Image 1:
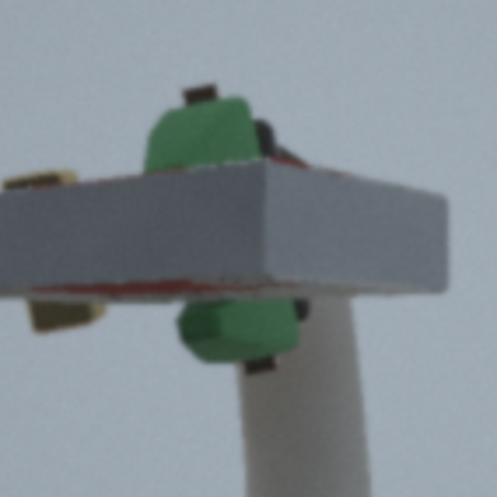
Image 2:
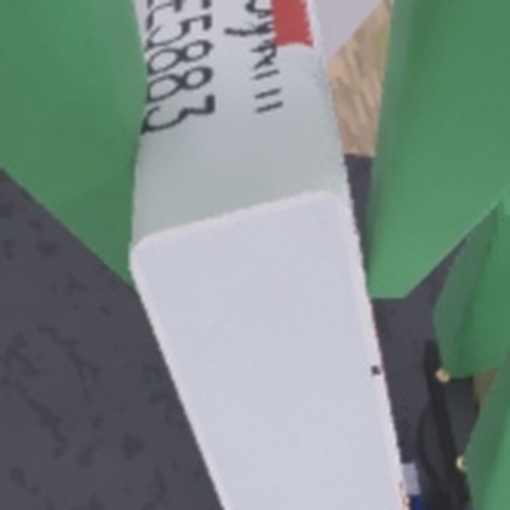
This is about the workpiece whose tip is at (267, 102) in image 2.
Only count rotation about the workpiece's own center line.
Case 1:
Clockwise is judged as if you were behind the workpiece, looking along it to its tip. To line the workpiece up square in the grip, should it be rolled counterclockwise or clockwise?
clockwise
